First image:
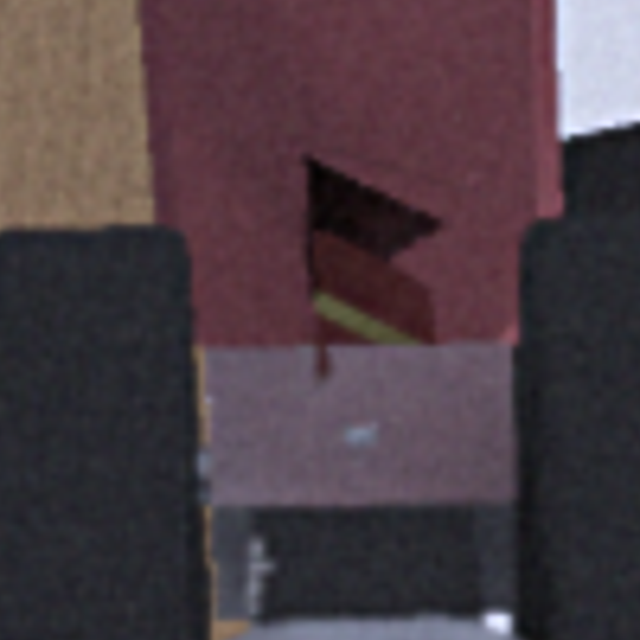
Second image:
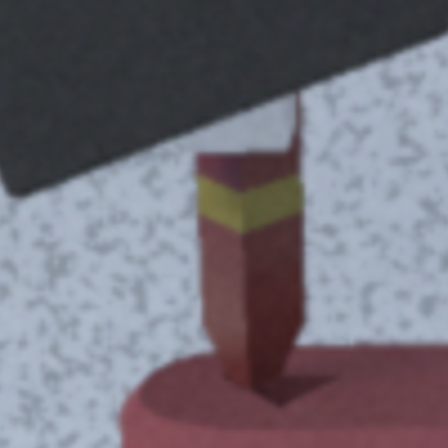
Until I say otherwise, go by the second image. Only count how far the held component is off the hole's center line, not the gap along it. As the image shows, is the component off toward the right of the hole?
No
